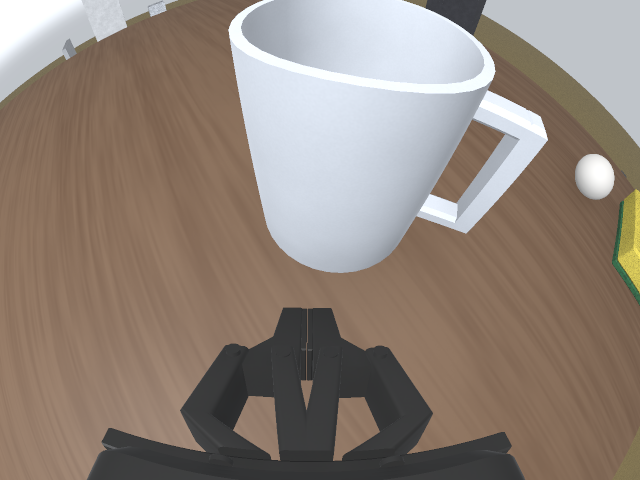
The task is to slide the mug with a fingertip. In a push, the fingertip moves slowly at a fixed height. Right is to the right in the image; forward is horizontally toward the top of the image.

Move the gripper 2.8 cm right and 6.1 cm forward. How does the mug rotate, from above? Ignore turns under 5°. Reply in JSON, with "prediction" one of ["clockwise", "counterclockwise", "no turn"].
{"prediction": "counterclockwise"}
